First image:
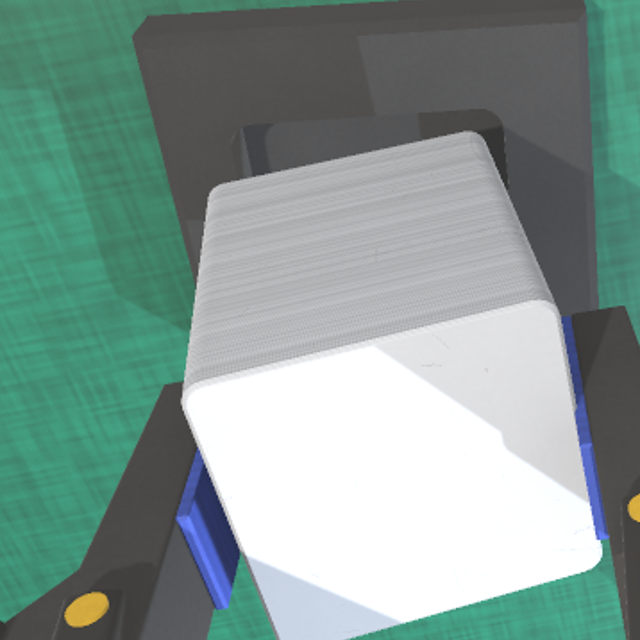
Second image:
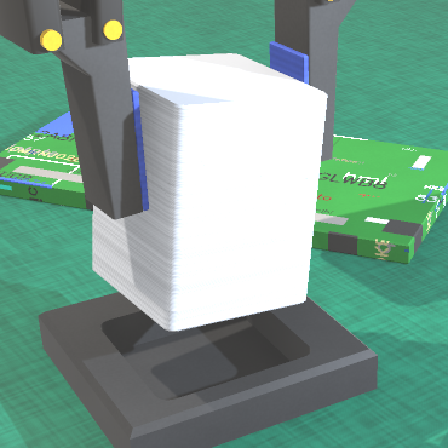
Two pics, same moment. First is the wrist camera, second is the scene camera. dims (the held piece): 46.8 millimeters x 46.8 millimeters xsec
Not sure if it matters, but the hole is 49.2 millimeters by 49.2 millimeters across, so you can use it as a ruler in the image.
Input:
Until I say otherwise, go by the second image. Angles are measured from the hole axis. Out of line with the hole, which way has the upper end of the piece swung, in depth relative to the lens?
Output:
Away from the lens
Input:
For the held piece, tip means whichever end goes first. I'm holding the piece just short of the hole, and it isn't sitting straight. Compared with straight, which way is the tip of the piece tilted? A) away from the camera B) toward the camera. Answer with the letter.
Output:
B
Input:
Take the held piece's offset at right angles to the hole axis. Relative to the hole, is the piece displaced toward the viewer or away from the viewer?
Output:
Away from the viewer
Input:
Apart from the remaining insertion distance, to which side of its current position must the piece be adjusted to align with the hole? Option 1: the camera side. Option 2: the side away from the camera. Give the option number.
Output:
1
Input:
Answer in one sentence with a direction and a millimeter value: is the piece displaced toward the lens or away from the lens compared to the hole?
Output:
It is displaced 1.2 mm away from the lens.
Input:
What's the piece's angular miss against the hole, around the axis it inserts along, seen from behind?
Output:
6 degrees counterclockwise
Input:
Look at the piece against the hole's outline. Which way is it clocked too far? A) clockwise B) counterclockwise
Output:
B
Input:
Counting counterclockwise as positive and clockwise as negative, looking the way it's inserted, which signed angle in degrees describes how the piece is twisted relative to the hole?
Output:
6°
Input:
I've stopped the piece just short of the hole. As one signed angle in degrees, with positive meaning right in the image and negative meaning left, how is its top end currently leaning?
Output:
6°
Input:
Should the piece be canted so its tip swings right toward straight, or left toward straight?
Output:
Right
